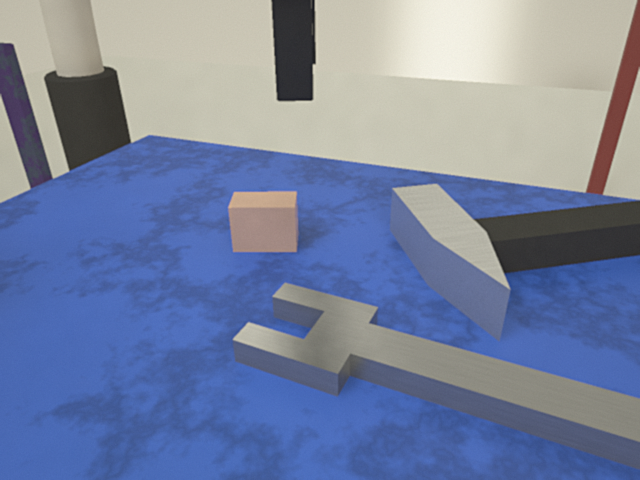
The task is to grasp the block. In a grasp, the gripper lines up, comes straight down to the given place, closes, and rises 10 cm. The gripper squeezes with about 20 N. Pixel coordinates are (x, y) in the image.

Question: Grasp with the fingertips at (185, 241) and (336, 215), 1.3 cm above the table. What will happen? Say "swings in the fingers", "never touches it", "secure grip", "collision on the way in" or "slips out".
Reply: secure grip
